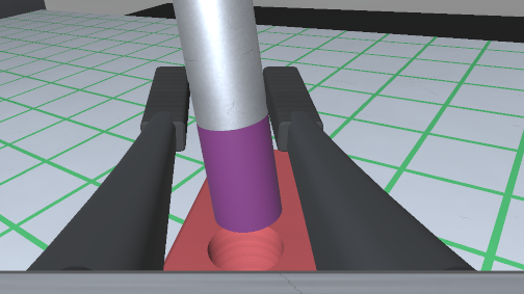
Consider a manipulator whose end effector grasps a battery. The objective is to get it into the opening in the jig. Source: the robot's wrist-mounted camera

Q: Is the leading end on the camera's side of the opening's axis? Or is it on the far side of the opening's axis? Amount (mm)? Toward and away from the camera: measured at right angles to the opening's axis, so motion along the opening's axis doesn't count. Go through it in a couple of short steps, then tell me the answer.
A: Leading end at (248, 212), opening at (245, 246)
Gap along the axis ≈ 10.7 mm
Pushed straight in, it lands at (250, 240)
Its miss has a component of 6.1 px away from the camera
Scale that way ≈ 2.16 px/mm
Offset = 6.1 / 2.16 = 2.8 mm
Answer: far side, 2.8 mm

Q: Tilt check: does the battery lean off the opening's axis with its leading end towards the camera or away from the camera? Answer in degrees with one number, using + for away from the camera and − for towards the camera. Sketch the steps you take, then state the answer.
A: If it were straight, the battery would be seen about 54° from end-on
It's seen about 56° from end-on
Its top leans 56 - 54 = 2° away from the camera, so its leading end points towards the camera
Answer: -2

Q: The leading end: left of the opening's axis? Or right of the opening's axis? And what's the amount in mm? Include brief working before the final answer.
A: Leading end at (248, 212), opening at (245, 246)
Gap along the axis ≈ 10.7 mm
Pushed straight in, it lands at (250, 240)
Its miss has a component of 5.6 px right
Scale that way ≈ 3.19 px/mm
Offset = 5.6 / 3.19 = 1.8 mm
Answer: right, 1.8 mm

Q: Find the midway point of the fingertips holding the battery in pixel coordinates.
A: (226, 78)

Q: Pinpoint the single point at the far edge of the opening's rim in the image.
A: (243, 222)

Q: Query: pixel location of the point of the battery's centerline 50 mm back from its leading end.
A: (222, 57)

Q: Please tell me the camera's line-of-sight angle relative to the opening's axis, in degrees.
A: 50°

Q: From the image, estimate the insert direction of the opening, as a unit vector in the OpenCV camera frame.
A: [0.10, 0.94, 0.33]

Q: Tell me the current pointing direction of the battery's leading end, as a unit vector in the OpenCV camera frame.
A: [0.17, 0.94, 0.29]

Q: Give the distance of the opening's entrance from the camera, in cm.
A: 14.9 cm

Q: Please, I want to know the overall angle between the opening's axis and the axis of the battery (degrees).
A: 5°
